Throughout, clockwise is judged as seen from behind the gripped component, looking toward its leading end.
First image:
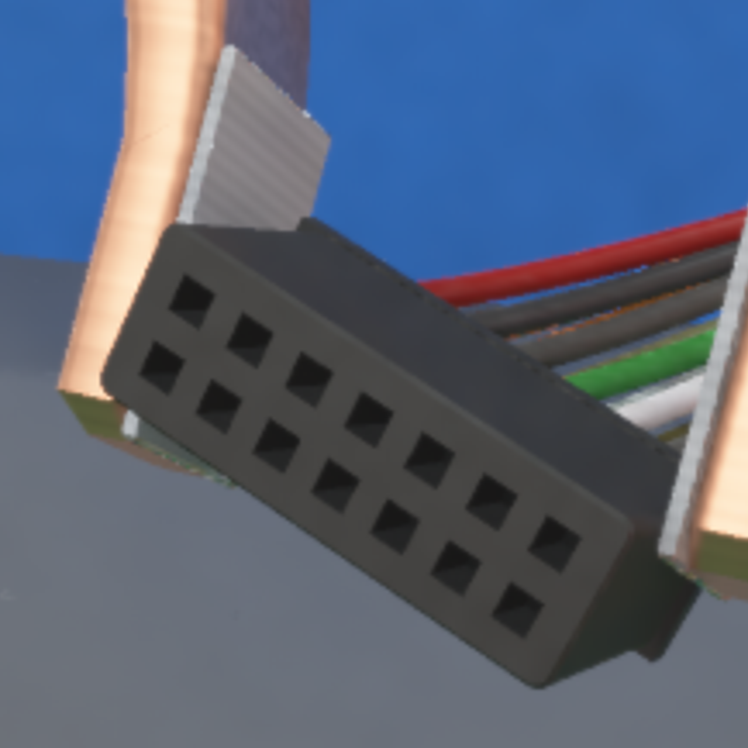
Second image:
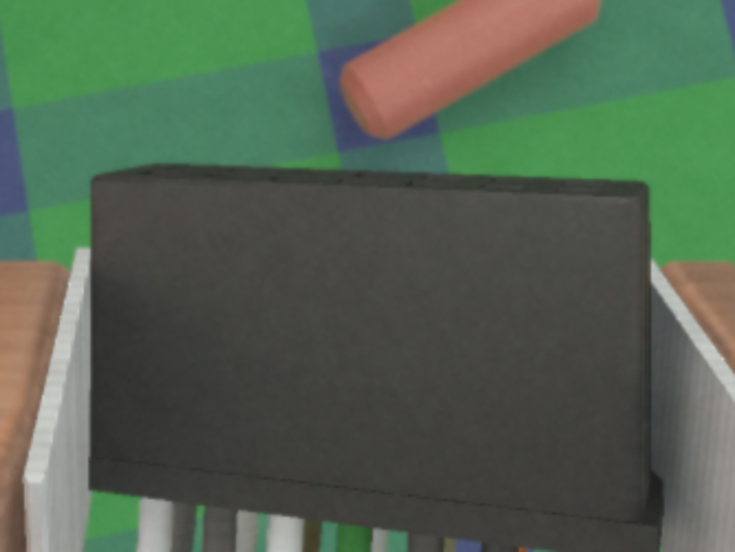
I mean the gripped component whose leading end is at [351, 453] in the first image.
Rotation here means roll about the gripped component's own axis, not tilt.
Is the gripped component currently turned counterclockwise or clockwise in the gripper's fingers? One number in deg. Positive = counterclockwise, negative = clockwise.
20.5
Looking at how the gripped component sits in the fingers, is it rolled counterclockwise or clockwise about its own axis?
counterclockwise
